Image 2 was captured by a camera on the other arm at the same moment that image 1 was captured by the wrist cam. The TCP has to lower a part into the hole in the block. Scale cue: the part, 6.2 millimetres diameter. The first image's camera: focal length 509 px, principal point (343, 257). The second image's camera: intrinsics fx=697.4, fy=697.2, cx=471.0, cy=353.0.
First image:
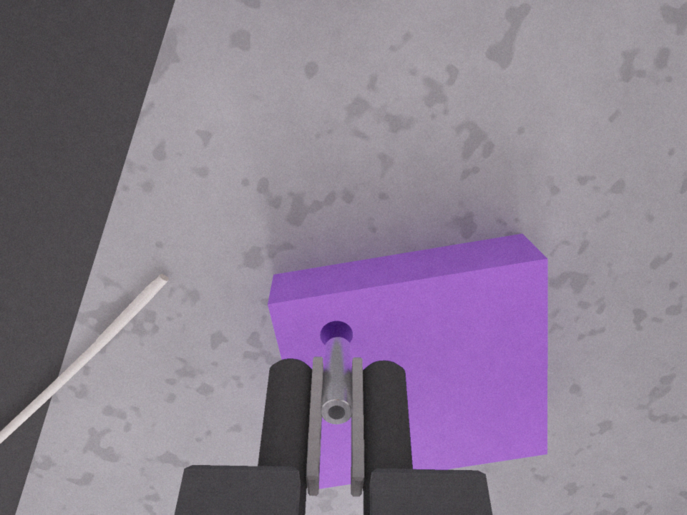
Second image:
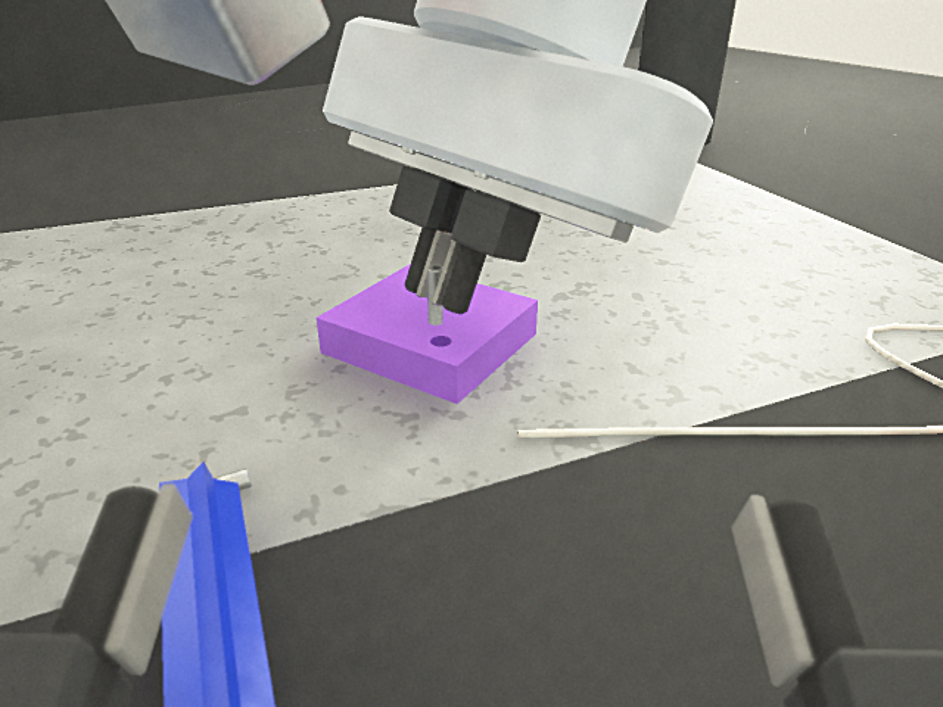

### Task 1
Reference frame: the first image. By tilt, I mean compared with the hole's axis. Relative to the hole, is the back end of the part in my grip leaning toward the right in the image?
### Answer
No
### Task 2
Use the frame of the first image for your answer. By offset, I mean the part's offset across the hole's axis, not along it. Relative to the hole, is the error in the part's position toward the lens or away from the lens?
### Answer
Toward the lens
